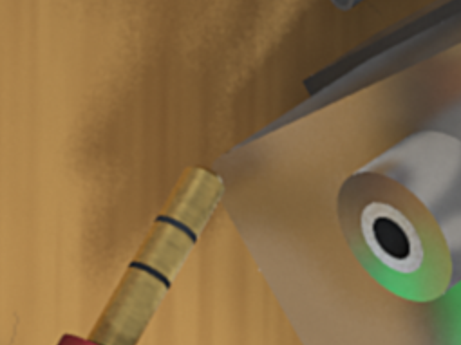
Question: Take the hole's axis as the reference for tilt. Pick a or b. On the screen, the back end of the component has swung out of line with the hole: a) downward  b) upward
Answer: a

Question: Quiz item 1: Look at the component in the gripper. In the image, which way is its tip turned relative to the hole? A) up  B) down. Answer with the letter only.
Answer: A

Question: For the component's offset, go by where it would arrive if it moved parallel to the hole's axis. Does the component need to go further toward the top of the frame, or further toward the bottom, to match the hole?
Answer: Further toward the bottom

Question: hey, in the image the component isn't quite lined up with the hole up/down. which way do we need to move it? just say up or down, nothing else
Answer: down

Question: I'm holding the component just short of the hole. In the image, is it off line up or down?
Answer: up

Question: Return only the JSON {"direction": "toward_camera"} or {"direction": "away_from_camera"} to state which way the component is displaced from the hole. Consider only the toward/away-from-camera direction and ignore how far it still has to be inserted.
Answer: {"direction": "away_from_camera"}
